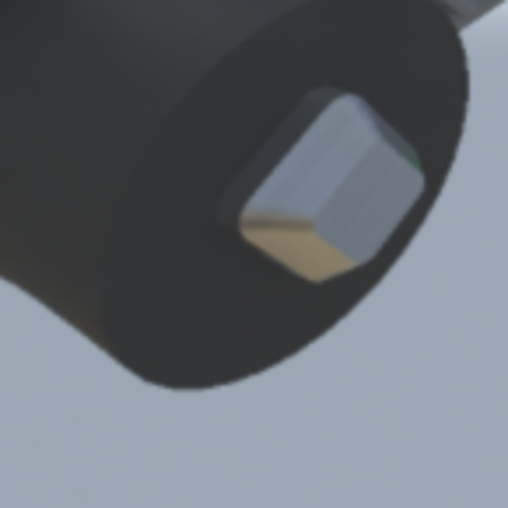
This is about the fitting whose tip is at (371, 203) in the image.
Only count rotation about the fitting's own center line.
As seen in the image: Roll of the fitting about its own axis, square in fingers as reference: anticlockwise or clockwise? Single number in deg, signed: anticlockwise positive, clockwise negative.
-8
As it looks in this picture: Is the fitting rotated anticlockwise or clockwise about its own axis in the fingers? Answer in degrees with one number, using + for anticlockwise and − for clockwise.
-8
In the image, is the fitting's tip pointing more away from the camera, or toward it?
Toward
